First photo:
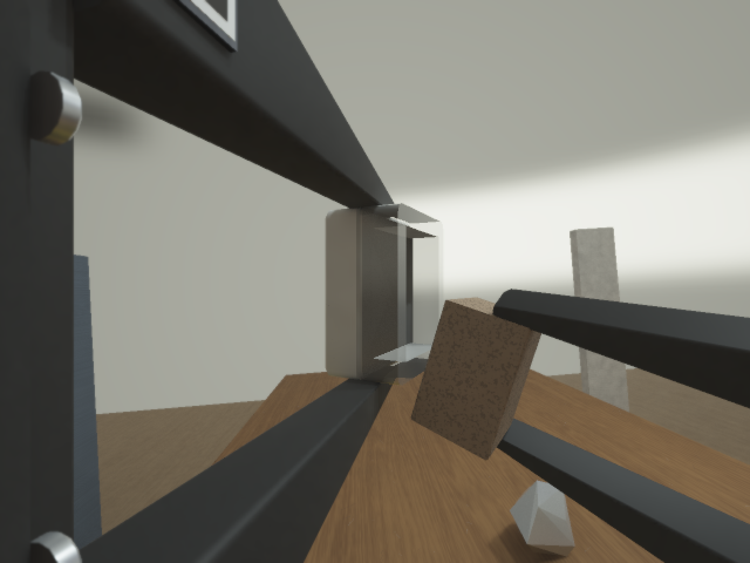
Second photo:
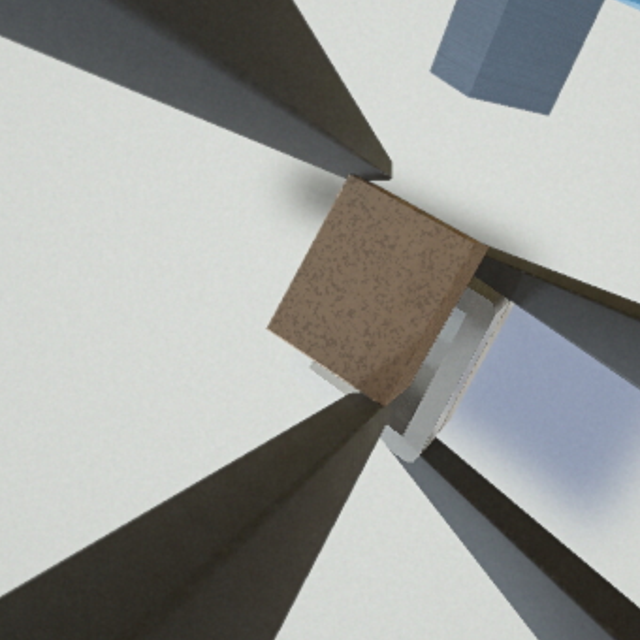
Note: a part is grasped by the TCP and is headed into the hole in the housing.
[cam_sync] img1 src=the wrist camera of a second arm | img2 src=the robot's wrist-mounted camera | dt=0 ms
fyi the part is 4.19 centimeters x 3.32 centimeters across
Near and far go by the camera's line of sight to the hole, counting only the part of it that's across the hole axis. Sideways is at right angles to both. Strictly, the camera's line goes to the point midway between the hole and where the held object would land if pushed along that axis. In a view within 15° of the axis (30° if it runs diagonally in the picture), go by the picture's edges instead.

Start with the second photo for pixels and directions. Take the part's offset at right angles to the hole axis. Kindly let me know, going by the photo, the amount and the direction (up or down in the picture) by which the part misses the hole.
Up, 11.7 mm
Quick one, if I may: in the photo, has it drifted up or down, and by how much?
Up, 11.7 mm
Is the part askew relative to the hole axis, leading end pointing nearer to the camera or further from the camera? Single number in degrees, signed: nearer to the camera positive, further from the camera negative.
-17.0
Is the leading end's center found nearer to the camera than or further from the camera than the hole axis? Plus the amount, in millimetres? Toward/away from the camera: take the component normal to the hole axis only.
nearer, 18.5 mm
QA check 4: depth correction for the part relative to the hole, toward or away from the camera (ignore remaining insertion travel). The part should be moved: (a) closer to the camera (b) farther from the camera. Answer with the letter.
b
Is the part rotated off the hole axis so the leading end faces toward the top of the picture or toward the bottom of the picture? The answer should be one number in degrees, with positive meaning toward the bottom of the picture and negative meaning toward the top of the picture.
+4.1
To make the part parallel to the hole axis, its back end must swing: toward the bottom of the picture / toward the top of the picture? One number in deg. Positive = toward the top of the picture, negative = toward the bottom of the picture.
-4.1
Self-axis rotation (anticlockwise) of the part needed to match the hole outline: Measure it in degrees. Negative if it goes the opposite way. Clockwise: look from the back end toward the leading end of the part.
+0.2
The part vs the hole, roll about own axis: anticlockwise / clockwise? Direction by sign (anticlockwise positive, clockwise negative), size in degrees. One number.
-0.2
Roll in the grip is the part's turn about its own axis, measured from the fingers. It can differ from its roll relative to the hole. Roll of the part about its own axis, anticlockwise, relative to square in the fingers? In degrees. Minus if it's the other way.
-29.8
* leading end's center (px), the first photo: (445,352)
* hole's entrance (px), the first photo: (424,292)
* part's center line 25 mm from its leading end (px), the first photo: (514,381)
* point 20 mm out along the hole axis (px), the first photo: (479,293)
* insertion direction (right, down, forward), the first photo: [-0.89, 0.00, 0.45]
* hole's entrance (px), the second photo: (381,343)
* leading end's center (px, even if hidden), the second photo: (395,284)
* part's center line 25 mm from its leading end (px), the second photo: (368,287)
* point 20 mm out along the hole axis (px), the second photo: (346,367)
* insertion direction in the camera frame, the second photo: [0.46, -0.17, 0.87]
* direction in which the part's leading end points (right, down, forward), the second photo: [0.27, 0.04, 0.96]
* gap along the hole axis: 7.5 mm
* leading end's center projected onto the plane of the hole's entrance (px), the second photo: (407,278)
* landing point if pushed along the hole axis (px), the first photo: (425,351)
